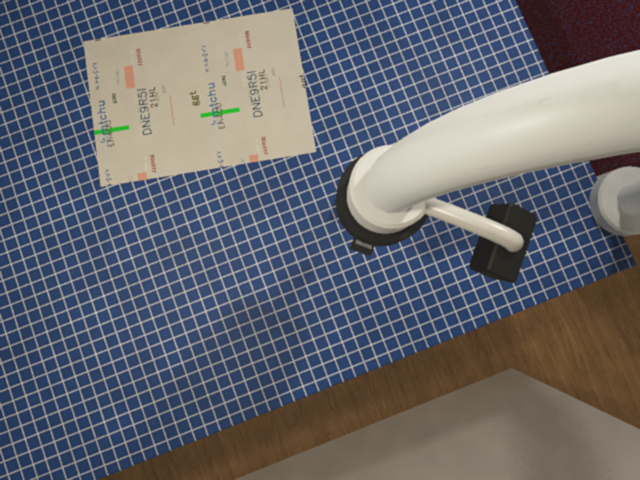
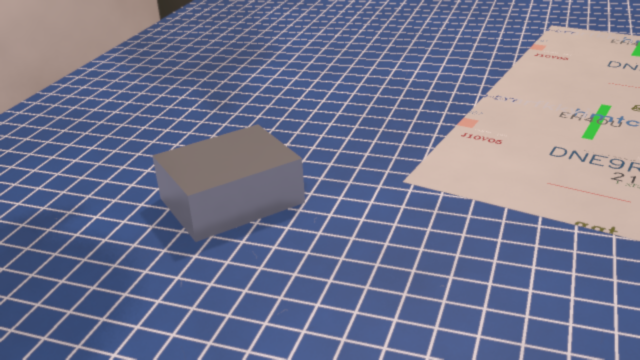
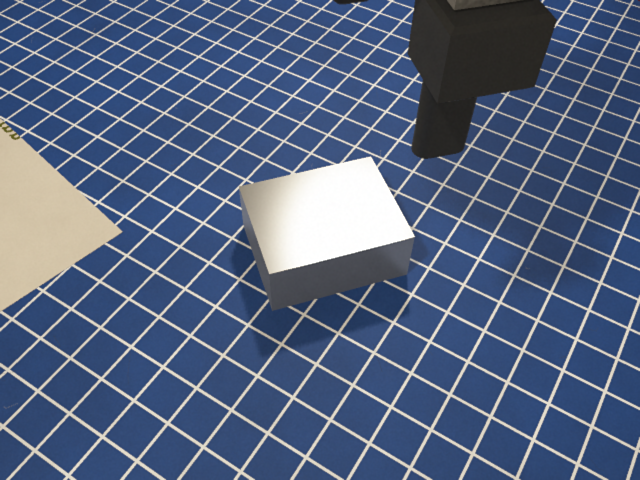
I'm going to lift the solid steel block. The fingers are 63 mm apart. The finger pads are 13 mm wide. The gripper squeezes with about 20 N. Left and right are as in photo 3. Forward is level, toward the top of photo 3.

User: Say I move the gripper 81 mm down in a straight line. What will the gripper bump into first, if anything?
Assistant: Nothing
